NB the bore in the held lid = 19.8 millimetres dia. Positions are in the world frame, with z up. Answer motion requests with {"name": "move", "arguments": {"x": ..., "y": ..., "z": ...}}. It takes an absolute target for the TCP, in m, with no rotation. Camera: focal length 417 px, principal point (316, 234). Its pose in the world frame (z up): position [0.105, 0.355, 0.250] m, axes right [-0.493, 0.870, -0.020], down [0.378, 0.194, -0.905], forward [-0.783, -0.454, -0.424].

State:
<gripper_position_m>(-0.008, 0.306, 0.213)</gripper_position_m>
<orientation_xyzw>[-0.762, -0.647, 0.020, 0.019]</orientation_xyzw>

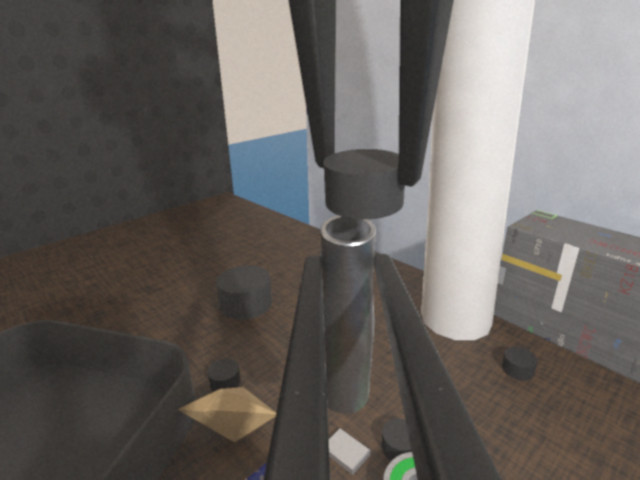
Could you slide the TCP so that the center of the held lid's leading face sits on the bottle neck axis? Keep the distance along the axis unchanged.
{"name": "move", "arguments": {"x": -0.007, "y": 0.301, "z": 0.213}}
